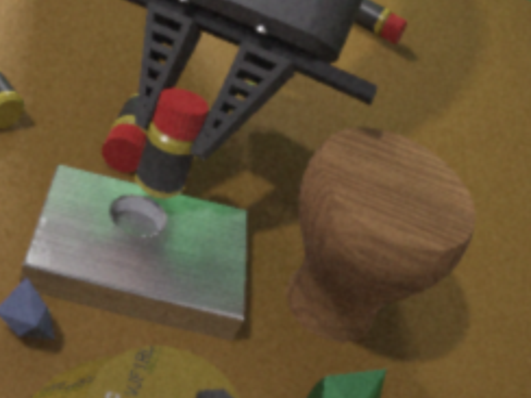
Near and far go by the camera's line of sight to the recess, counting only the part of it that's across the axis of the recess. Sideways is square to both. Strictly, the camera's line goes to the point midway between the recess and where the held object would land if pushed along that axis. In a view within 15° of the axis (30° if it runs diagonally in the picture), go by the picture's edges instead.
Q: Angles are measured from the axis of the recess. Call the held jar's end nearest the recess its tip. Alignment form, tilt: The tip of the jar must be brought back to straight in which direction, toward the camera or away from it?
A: The tip must be brought back 7° away from the camera.
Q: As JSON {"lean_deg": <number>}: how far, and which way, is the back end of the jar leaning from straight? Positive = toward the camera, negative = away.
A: {"lean_deg": -7}
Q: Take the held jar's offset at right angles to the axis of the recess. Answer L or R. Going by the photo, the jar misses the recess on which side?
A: R
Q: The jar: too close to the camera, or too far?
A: Too far
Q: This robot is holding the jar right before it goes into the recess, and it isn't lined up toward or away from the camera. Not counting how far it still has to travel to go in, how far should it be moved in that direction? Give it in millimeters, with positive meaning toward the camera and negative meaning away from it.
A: +12.4 mm
